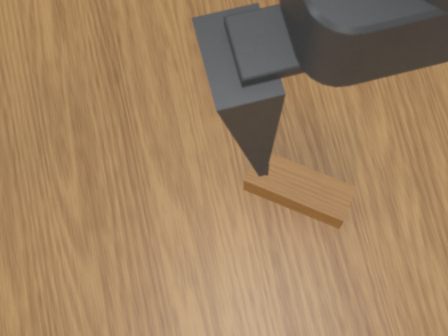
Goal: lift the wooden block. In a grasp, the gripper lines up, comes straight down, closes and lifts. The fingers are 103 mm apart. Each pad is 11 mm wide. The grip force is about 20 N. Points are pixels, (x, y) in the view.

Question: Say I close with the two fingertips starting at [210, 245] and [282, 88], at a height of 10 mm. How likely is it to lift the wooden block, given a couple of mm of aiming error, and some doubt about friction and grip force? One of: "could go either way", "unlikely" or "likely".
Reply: could go either way
